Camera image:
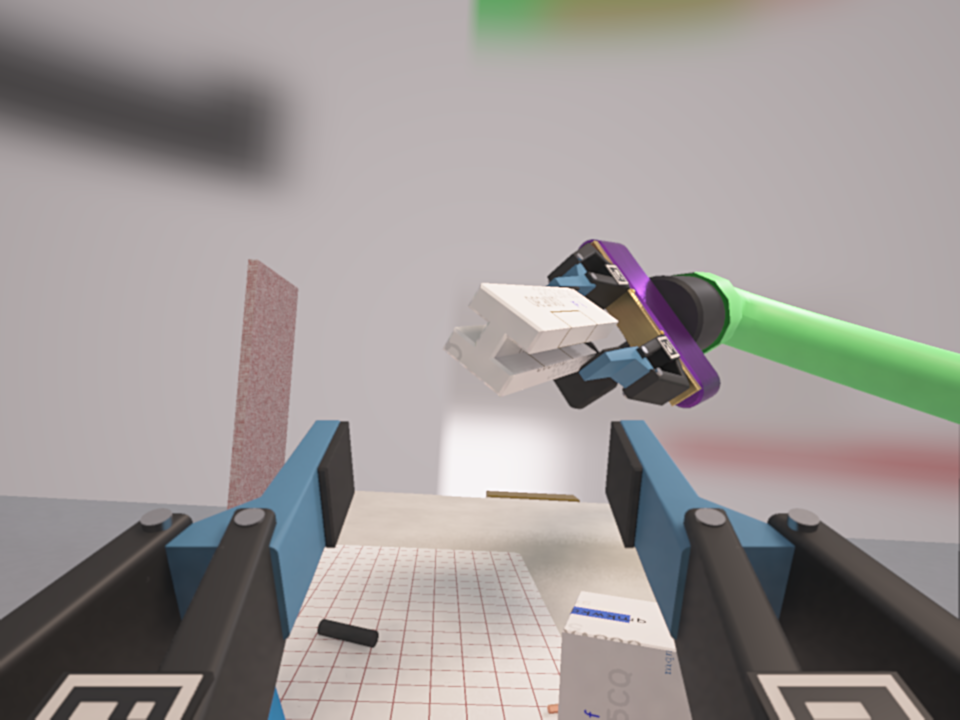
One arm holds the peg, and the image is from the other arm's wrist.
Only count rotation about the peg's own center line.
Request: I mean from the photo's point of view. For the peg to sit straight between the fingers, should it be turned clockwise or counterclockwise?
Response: clockwise
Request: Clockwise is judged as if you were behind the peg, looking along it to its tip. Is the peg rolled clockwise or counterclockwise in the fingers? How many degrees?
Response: clockwise, 19 degrees
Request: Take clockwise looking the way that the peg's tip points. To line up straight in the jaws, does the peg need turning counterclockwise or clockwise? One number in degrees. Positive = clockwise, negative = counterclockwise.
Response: -19
